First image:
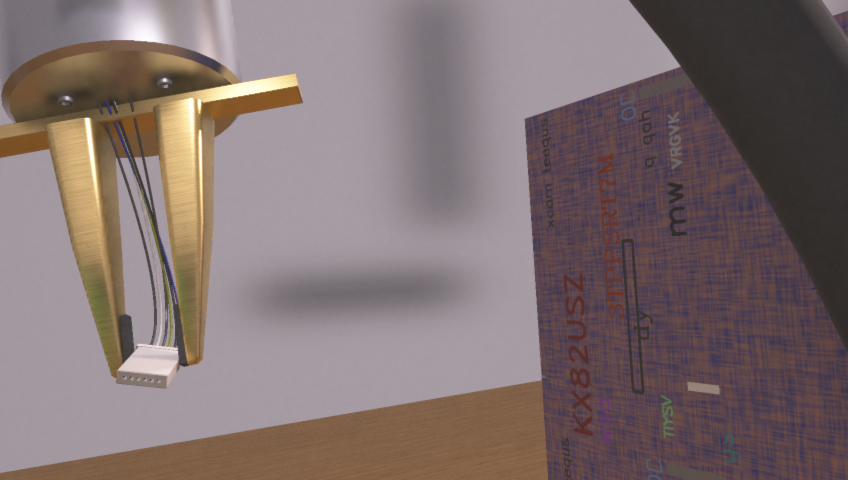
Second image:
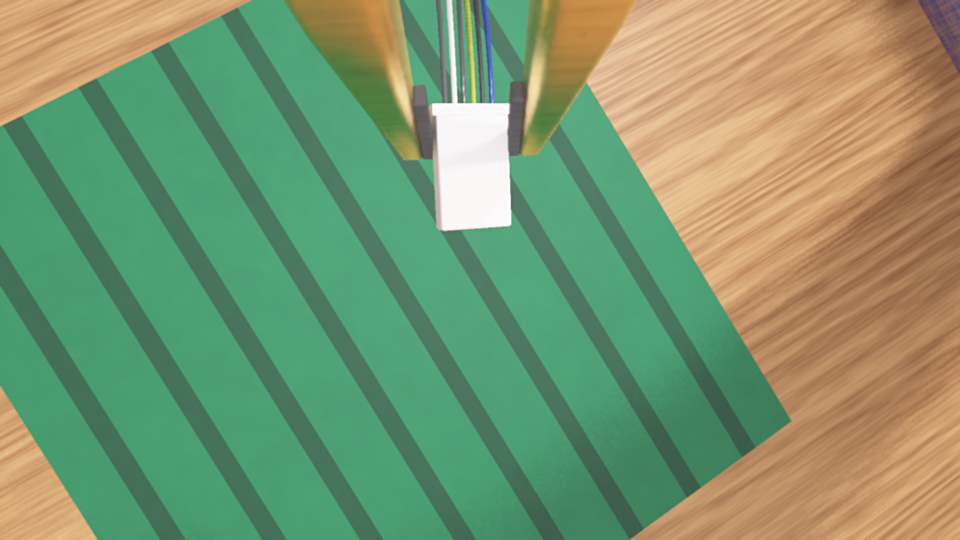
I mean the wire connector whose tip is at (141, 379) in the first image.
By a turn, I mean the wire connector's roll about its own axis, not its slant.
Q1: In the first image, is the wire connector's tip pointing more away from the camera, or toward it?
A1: Toward
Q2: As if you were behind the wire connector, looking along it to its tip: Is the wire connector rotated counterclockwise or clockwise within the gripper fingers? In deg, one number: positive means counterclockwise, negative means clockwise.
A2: 19
